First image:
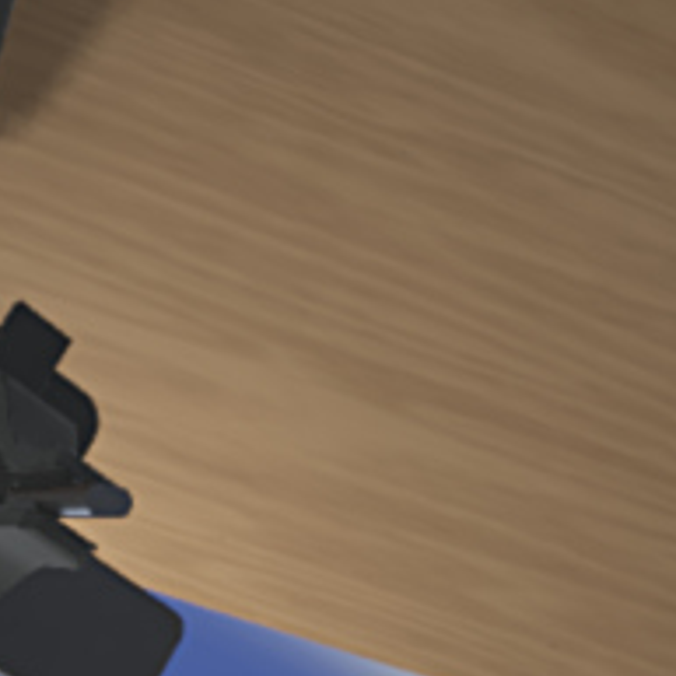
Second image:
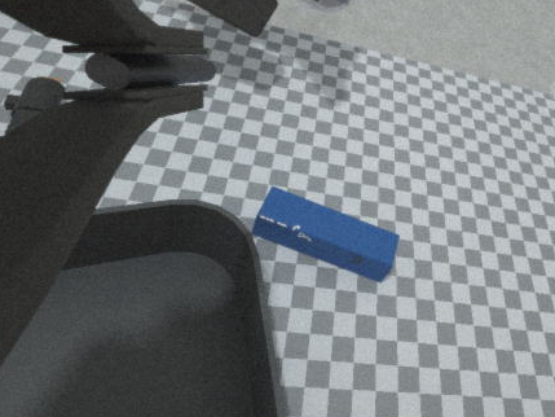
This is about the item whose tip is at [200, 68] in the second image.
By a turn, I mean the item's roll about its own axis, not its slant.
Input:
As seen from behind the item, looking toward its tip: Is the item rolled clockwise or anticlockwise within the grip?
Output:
clockwise
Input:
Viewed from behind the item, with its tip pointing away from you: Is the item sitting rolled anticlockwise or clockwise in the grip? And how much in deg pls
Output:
clockwise, 26.9 degrees
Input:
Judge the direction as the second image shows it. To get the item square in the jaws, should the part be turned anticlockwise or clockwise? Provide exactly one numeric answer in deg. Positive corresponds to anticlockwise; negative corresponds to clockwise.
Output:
26.9
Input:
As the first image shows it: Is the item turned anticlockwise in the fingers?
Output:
yes
